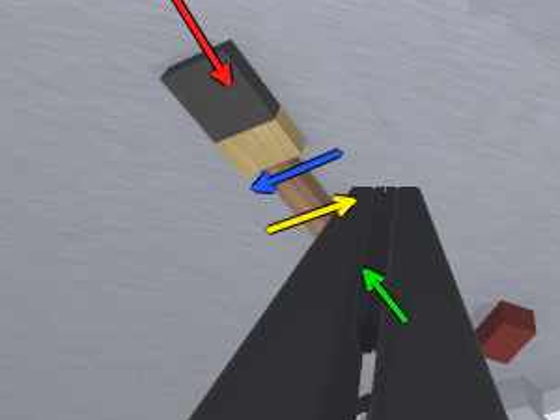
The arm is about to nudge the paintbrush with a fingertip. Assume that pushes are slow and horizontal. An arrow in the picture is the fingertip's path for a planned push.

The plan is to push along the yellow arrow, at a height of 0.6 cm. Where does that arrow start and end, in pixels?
From (269, 229) to (352, 200)

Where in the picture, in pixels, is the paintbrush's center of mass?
(280, 165)

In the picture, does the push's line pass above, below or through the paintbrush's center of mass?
Below it

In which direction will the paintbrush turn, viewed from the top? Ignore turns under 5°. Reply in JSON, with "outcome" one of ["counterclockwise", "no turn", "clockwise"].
{"outcome": "counterclockwise"}
